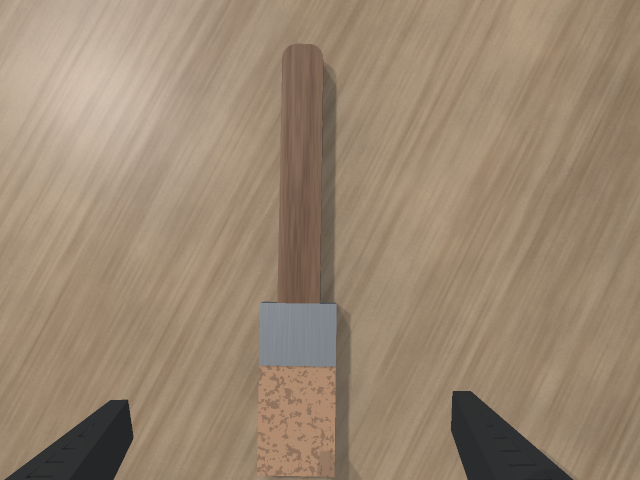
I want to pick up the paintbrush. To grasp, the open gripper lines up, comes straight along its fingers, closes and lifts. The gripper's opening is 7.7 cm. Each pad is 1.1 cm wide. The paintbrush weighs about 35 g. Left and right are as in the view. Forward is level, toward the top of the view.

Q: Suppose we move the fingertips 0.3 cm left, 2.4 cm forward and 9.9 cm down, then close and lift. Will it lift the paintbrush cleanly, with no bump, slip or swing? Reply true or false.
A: true
